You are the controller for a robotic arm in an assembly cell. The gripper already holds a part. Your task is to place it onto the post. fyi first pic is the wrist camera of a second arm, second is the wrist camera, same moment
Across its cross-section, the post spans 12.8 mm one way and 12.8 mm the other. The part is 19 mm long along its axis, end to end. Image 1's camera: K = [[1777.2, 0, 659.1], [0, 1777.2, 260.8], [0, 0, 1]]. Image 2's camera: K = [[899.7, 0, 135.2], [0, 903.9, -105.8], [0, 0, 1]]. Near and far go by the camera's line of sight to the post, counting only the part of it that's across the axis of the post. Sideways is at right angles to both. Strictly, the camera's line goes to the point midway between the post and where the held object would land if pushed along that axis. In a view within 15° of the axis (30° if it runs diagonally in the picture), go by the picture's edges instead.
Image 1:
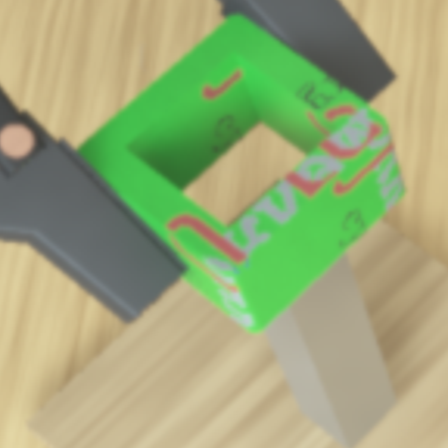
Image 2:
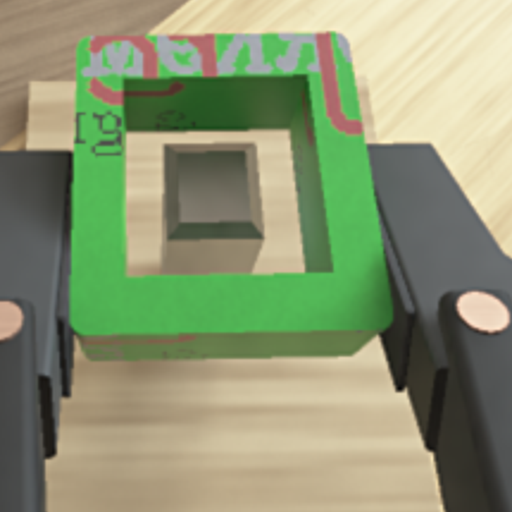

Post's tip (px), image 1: (275, 220)
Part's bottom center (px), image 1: (259, 204)
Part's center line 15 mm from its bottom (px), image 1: (237, 151)
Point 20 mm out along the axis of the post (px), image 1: (246, 147)
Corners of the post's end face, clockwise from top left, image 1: (232, 224), (275, 185), (317, 216), (274, 256)
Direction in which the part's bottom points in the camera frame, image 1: [0.02, 0.51, 0.86]
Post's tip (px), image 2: (213, 185)
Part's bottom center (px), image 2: (212, 215)
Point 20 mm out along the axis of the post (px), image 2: (222, 132)
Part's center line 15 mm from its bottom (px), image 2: (219, 179)
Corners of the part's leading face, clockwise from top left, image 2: (86, 95), (324, 90), (361, 357), (81, 362)
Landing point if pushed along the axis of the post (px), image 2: (212, 215)
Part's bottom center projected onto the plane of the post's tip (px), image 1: (259, 205)
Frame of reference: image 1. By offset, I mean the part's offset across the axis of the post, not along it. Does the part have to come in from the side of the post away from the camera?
Yes
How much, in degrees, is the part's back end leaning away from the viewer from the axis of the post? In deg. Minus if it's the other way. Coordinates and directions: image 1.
0
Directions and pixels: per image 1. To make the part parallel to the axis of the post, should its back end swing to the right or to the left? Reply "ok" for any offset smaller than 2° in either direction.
ok
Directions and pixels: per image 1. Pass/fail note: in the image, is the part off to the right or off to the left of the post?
Off to the left
